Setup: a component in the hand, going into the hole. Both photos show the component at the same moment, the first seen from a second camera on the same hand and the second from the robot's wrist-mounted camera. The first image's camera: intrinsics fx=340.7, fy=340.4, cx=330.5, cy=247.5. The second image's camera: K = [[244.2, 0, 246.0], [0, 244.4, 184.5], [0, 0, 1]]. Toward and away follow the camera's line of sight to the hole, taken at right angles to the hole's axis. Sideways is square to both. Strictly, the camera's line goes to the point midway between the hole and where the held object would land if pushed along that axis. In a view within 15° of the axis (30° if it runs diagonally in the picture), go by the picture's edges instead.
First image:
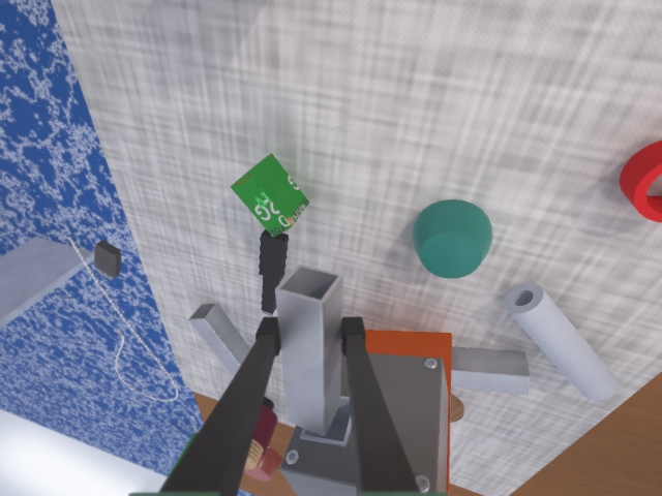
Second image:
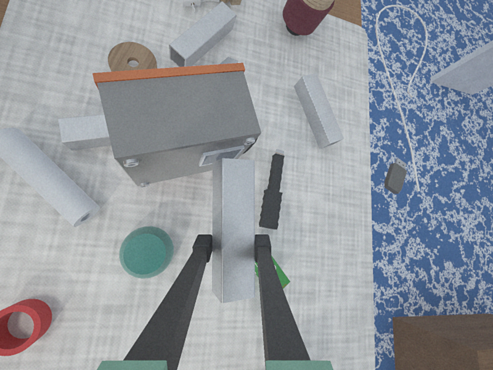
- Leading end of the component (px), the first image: x=314, y=411
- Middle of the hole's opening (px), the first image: x=329, y=417
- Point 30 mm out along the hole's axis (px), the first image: x=311, y=379
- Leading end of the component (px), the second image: x=233, y=161
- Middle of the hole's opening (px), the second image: x=220, y=157
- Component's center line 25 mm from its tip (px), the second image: x=232, y=203
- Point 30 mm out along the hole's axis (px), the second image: x=234, y=207
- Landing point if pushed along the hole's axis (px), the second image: x=231, y=155
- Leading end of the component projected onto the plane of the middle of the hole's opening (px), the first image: x=316, y=415

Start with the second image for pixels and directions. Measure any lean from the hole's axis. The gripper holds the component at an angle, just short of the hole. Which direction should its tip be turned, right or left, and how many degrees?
Left, 15 degrees

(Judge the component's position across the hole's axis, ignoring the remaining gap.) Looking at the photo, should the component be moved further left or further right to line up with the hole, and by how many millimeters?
Further left, 6.4 mm

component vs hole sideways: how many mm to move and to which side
6.4 mm, left

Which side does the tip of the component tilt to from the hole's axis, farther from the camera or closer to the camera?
Closer

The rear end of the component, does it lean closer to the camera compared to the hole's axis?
No

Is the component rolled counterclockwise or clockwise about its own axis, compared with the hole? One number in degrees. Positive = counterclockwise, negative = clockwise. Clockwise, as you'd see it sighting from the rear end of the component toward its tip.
-5

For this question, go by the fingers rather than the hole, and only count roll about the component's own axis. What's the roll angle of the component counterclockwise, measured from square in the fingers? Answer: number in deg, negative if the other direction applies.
-23

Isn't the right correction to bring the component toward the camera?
Yes

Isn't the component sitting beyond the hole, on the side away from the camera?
Yes

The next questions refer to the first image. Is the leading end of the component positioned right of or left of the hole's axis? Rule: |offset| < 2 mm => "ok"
Left

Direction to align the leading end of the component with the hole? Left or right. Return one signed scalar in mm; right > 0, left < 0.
5.0
